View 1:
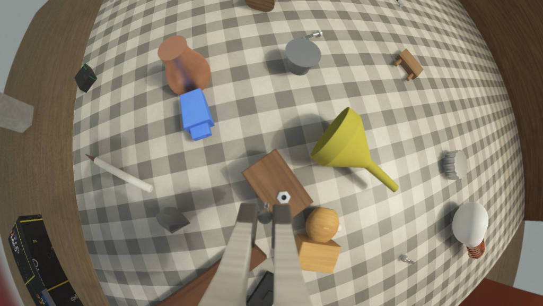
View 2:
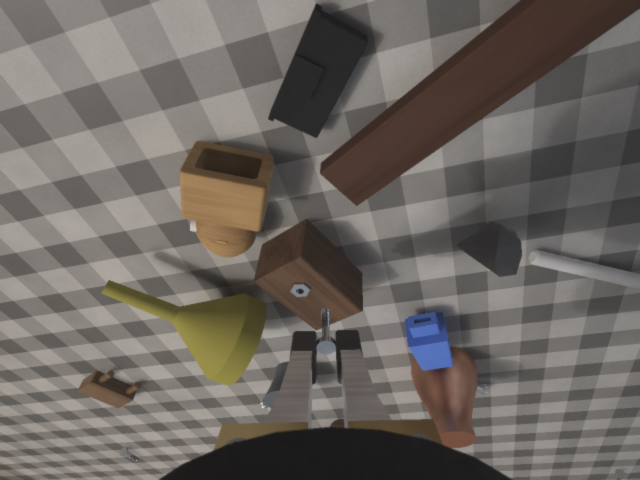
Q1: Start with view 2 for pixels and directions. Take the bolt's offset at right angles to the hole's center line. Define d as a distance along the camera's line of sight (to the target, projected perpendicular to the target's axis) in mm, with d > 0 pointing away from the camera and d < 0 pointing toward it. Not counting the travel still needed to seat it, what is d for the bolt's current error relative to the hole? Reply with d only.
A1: -4.1

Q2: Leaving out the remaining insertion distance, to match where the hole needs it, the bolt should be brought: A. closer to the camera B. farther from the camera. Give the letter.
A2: B

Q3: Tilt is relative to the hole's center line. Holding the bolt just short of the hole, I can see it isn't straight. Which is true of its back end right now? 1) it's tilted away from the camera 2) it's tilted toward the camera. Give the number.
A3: 2

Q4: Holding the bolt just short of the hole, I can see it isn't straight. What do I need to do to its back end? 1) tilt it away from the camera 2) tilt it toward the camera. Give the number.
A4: 1

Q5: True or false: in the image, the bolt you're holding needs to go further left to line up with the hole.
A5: True

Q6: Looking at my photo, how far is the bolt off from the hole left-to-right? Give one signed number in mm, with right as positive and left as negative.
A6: +11.1 mm

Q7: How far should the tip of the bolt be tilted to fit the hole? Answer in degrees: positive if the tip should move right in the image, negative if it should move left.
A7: +3°

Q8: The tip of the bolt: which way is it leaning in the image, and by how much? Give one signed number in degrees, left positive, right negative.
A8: 3°
